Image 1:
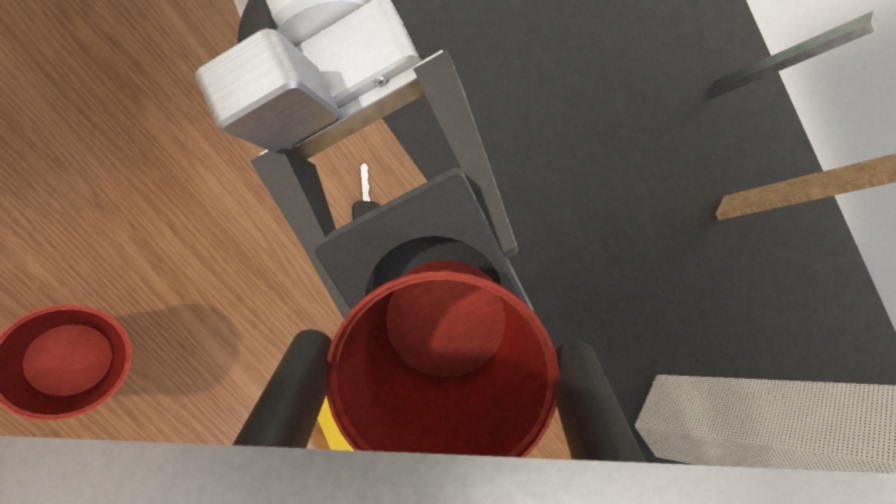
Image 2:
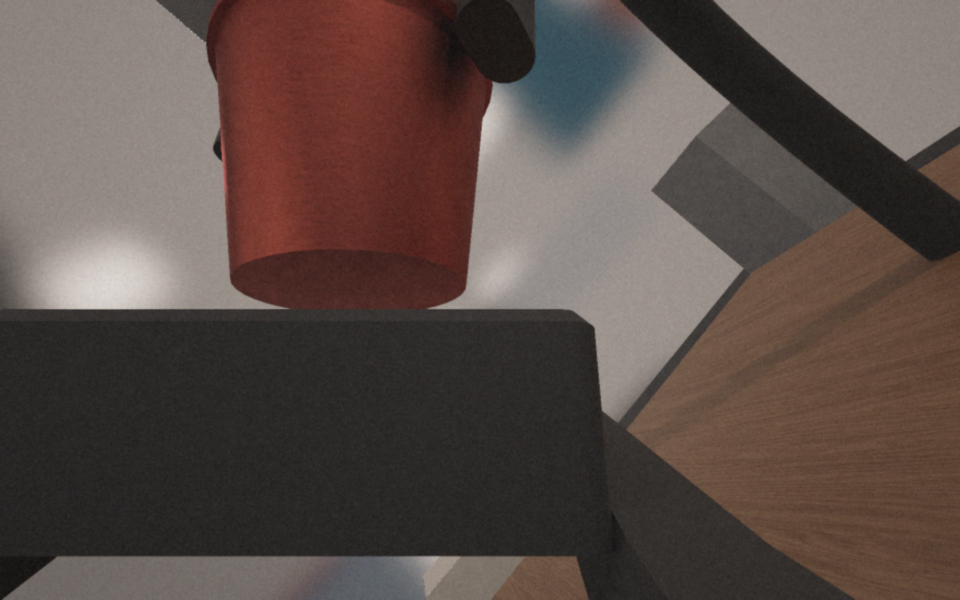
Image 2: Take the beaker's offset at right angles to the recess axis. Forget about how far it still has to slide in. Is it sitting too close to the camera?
No

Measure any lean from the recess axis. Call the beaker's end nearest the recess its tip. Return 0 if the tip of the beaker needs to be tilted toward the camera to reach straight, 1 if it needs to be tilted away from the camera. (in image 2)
0

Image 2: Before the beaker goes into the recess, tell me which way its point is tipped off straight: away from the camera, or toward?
Away

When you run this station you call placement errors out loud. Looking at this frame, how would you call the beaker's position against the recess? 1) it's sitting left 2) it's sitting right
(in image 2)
1

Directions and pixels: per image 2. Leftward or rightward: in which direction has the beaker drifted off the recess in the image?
Leftward

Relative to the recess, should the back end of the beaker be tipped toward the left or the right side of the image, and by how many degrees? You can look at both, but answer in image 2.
Toward the right side, 4 degrees
